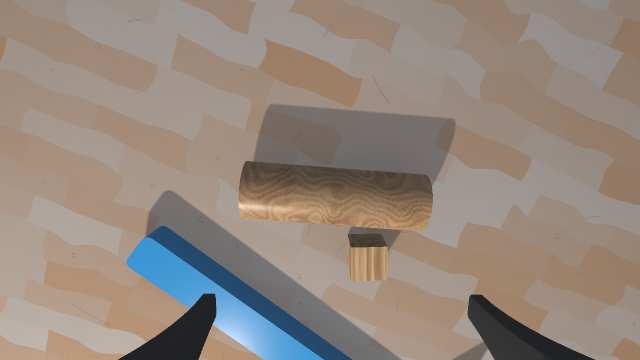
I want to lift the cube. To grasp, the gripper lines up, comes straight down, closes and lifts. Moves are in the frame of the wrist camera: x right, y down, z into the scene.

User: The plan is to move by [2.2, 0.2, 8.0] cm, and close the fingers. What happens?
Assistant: It's held firmly, and lifts cleanly.

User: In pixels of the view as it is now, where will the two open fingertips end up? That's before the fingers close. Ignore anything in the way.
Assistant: [298, 255] and [445, 256]

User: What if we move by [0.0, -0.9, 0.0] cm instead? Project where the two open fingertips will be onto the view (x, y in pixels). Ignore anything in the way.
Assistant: [216, 276] and [468, 278]

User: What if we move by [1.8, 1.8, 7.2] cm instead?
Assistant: [290, 288] and [443, 289]

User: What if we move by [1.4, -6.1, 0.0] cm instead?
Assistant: [256, 121] and [508, 124]

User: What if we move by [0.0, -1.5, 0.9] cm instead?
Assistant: [223, 253] and [457, 255]

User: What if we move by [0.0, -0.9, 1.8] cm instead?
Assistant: [230, 263] and [448, 264]
